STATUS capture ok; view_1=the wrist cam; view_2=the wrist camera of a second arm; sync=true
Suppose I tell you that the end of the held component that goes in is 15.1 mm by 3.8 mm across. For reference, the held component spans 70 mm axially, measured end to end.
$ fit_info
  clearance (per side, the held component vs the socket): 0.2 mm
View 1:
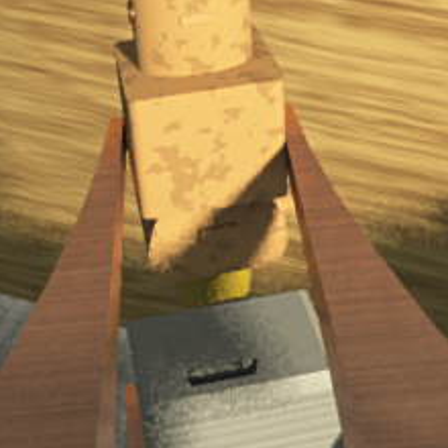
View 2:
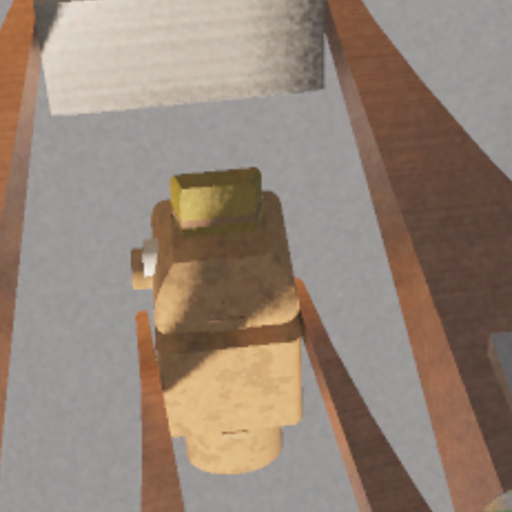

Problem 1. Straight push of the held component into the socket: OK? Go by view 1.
Yes. It's lined up and straight, so push it straight in.
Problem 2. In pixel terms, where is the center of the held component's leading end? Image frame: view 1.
(214, 295)
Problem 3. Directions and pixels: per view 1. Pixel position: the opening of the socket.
(221, 372)
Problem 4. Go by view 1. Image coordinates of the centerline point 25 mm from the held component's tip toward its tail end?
(205, 182)
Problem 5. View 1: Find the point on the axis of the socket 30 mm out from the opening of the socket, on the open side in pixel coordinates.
(211, 249)
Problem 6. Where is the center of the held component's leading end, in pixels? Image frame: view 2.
(215, 178)
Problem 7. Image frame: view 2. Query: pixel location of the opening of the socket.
(208, 82)
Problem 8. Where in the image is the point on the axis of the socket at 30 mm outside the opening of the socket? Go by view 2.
(218, 225)
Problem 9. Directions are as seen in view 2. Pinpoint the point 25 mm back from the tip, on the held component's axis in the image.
(223, 286)
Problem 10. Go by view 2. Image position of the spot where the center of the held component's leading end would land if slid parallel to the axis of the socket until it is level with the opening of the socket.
(208, 82)
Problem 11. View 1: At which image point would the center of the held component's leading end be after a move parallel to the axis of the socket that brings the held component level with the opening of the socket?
(221, 373)
